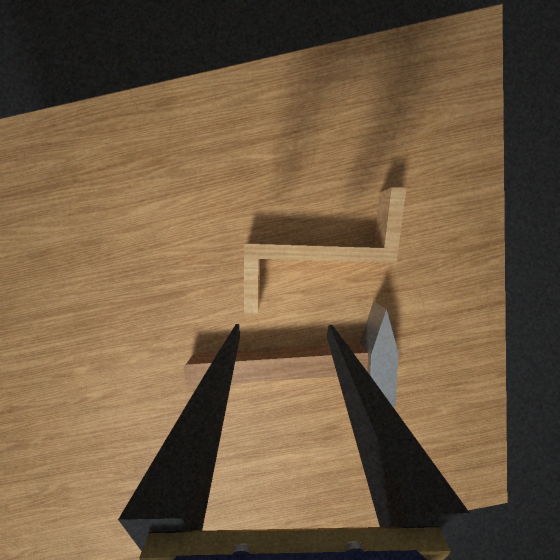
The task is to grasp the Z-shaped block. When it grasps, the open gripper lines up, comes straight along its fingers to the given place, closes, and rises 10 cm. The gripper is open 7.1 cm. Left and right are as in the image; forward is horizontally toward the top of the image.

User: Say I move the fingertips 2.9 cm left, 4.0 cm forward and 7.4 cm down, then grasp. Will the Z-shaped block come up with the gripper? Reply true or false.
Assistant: true

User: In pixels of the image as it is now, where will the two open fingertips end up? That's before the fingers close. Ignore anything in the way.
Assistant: [222, 267] and [286, 268]
